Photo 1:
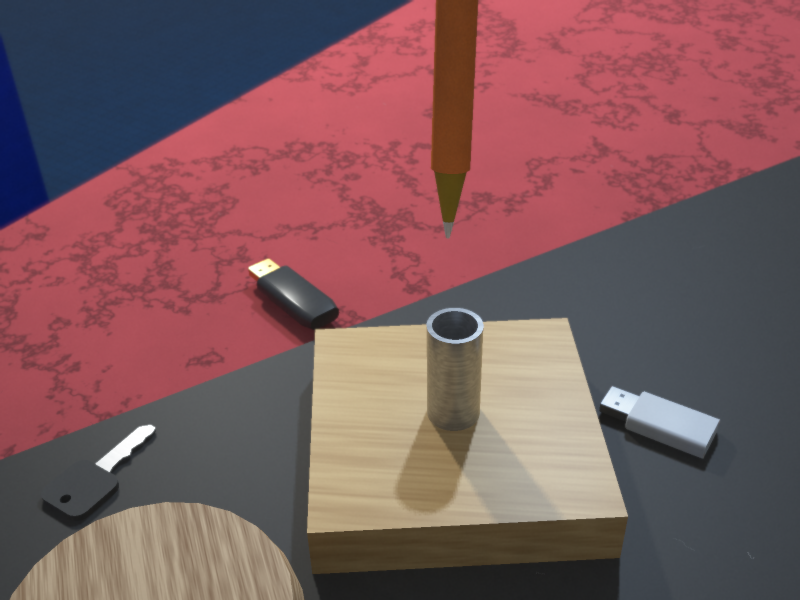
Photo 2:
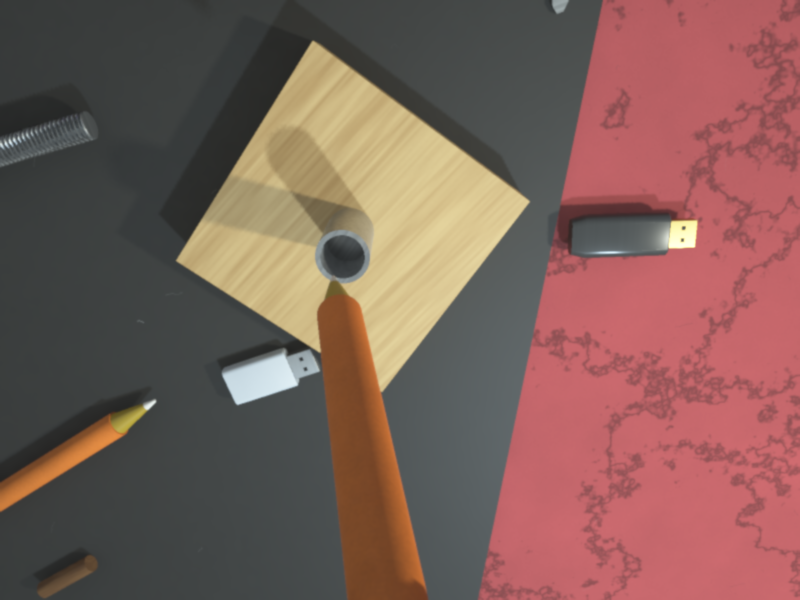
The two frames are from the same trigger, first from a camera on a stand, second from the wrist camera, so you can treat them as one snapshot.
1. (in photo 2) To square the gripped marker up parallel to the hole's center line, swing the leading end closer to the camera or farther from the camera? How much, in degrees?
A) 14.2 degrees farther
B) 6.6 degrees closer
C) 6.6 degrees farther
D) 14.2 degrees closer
C
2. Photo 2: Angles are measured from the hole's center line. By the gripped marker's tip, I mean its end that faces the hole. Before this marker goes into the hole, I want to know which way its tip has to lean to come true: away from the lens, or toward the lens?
Away from the lens
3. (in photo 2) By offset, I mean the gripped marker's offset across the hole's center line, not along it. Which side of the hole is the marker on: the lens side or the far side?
the lens side
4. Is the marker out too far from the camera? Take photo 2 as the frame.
No
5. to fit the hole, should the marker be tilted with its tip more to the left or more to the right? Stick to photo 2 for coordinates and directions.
right
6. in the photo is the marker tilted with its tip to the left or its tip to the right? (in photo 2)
left
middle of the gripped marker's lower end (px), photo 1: (447, 237)
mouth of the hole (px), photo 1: (454, 325)
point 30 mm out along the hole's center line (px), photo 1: (456, 252)
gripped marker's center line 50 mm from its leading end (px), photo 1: (454, 76)
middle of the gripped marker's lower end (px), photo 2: (333, 277)
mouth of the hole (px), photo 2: (342, 257)
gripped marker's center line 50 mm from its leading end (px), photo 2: (349, 372)
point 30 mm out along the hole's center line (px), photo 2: (334, 281)
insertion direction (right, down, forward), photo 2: [0.00, -0.32, 0.95]
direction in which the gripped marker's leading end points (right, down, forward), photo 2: [-0.16, -0.48, 0.86]
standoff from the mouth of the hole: 37 mm
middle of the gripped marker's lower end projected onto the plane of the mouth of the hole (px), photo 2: (342, 247)
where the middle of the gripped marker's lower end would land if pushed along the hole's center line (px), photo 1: (446, 328)
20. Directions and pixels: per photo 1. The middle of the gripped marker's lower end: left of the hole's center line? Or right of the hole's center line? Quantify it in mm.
left, 3 mm
